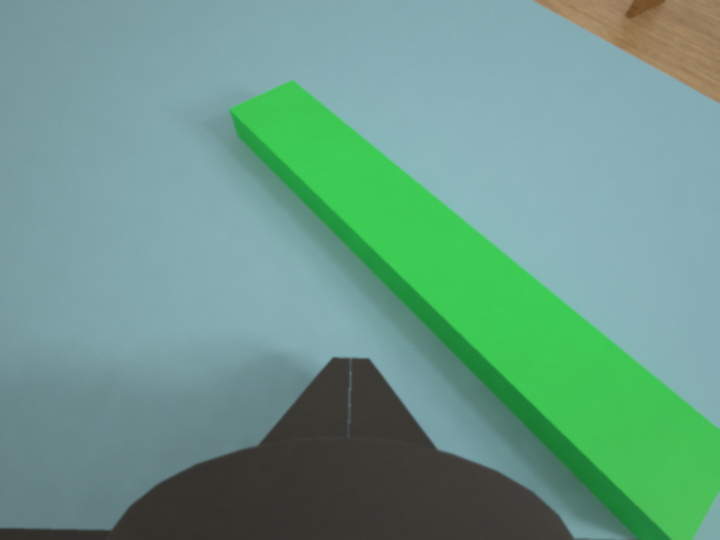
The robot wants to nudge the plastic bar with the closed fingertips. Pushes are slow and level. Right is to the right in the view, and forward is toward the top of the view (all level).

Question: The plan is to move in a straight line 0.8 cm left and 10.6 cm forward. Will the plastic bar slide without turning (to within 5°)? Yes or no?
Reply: No

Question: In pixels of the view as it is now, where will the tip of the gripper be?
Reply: (335, 148)
